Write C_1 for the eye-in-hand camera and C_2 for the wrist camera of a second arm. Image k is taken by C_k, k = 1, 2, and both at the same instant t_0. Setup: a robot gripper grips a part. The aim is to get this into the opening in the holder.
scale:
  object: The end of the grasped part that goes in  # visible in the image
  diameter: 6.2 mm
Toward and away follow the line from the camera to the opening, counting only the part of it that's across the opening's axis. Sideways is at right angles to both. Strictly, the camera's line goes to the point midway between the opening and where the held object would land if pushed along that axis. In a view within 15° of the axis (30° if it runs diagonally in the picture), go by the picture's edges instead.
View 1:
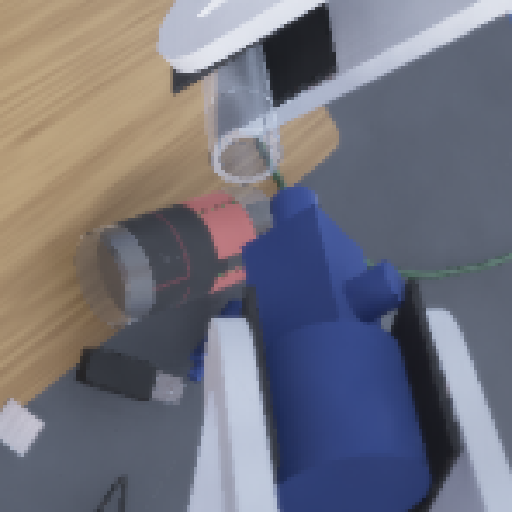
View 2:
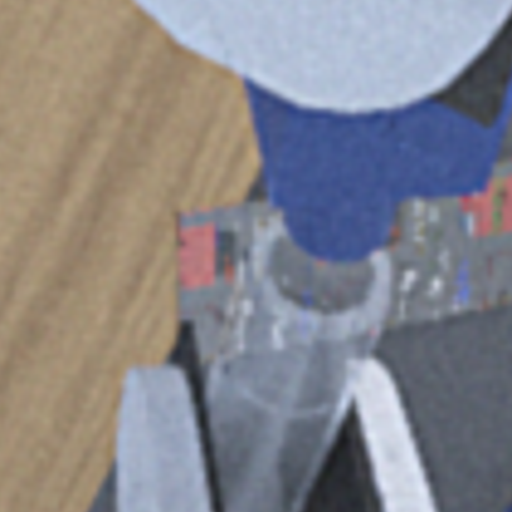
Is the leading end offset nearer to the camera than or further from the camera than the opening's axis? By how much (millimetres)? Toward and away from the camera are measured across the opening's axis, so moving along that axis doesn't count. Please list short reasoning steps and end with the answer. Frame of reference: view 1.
View 1: leading end at (293, 202), opening at (246, 158)
View 2: leading end at (336, 221), opening at (321, 268)
Let g be the gap along the axis, d the offset away from view 1's camera, and s the offset to the right in view 1
s ≈ 5.2 mm
In view 1 it looks 6.4 mm out along the axis: 0.64 g + 0.77 d - 0.02 s = 6.4
In view 2 it looks -0.1 mm across the axis (right is positive): -1.0 d - 0.06 s = -0.1
Solving: g = 10.4 mm, d = -0.2 mm
=> 0.2 mm nearer
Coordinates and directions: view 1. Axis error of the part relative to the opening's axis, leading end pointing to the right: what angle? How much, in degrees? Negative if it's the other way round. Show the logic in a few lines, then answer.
Leading end at (293, 202)
30 mm back along its center line: (331, 399)
If it were straight, that would be at (325, 390)
The difference has a component of 5.6 px to the right
At about 9.39 px/mm, that's 5.6 / 9.39 = 0.6 mm
Its tail end leans asin(0.6 / 30) = 1° that way, so its leading end points to the left
=> -1
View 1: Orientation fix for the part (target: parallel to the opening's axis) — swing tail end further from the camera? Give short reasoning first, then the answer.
Leading end at (293, 202)
30 mm back along its center line: (331, 399)
If it were straight, that would be at (325, 390)
The difference has a component of 10.3 px further from the camera
At about 5.46 px/mm, that's 10.3 / 5.46 = 1.9 mm
Its tail end leans asin(1.9 / 30) = 4° that way, so its leading end points nearer to the camera
=> No
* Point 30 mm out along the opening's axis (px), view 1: (267, 326)
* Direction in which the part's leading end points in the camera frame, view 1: [-0.02, -0.62, 0.78]
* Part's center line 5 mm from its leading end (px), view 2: (349, 160)
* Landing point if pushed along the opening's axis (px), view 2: (298, 330)
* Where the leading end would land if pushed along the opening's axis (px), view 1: (283, 150)
